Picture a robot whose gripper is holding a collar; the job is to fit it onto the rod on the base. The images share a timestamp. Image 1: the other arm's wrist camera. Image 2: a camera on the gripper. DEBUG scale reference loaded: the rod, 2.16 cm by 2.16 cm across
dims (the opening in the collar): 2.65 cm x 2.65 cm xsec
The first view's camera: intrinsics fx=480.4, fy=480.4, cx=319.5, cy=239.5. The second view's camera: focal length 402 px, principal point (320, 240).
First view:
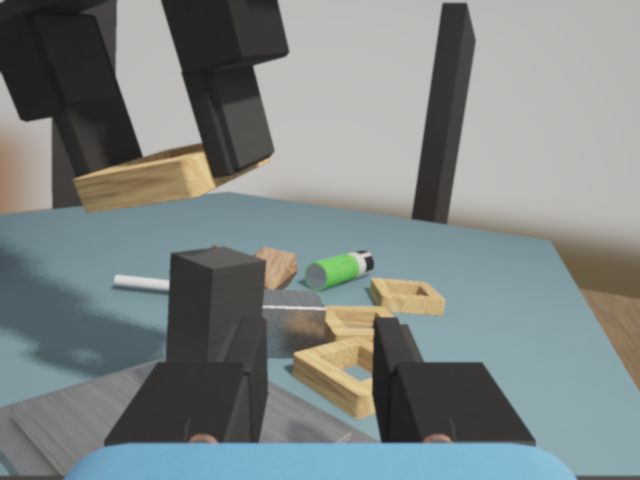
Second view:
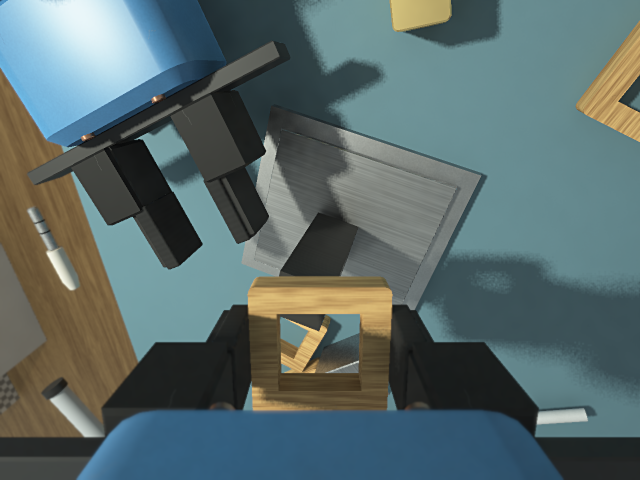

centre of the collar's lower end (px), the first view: (183, 185)
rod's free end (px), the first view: (219, 256)
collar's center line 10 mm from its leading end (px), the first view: (173, 154)
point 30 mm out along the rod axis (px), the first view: (225, 162)
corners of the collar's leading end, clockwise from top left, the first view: (82, 214), (174, 177), (272, 160), (196, 198)
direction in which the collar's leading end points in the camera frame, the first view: [0.22, 0.93, 0.30]
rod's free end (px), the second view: (300, 302)
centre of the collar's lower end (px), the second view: (320, 337)
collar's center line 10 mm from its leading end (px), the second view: (320, 352)
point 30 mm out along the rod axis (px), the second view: (273, 355)
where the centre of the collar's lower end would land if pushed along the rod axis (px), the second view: (333, 301)
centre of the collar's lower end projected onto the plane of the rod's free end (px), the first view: (180, 250)
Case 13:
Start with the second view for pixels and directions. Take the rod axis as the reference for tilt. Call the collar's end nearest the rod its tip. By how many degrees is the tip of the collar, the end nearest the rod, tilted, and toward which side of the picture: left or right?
8° to the left
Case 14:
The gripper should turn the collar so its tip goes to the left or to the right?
So the tip goes to the right.
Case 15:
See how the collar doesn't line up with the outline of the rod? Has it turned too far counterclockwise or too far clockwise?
counterclockwise
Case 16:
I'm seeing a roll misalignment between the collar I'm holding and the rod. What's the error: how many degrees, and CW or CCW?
17° CCW
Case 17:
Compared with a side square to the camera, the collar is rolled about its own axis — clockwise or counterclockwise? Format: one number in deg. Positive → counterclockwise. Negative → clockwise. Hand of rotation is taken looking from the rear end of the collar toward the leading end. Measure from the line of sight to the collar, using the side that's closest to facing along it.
0
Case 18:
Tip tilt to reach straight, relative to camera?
18° toward the camera.
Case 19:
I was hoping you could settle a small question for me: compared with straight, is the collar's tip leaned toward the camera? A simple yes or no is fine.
No
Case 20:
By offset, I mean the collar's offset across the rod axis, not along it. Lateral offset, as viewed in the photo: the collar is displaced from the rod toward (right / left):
Right
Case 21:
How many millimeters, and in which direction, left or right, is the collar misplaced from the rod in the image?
12 mm, right
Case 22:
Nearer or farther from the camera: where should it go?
farther
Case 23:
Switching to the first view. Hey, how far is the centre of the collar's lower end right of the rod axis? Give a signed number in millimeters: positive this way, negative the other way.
-12
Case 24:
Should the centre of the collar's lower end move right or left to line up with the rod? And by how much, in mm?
12 mm right
